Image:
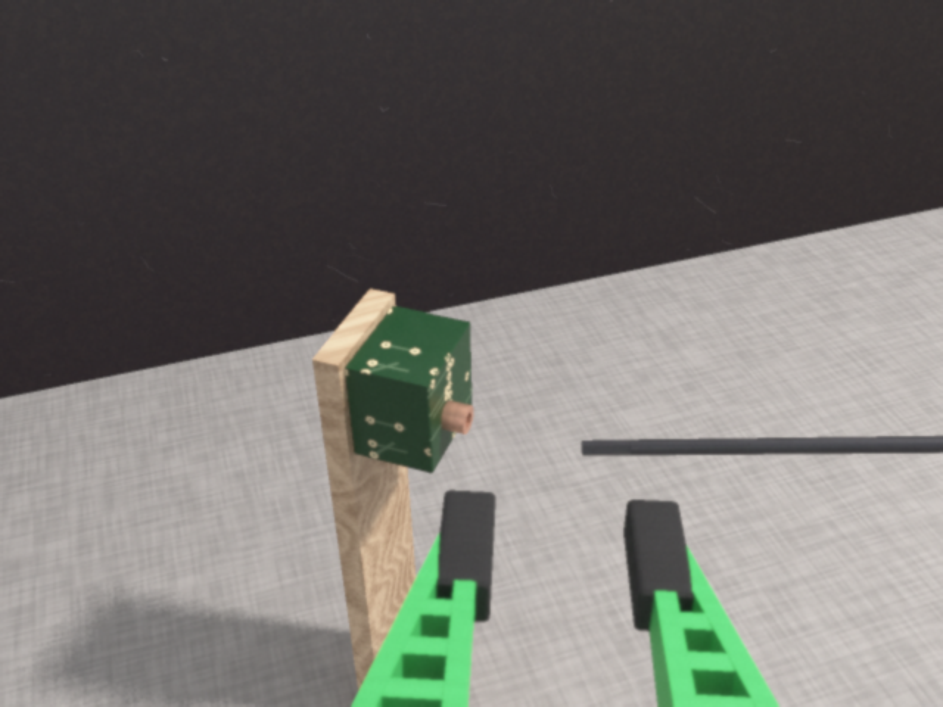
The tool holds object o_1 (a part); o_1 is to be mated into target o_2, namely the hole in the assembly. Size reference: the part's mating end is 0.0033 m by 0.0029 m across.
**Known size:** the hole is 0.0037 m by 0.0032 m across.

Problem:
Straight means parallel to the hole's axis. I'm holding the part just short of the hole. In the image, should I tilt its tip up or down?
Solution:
Up
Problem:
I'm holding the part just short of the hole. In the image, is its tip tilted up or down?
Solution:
Down
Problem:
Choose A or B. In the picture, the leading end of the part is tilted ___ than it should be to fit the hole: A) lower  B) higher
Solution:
A
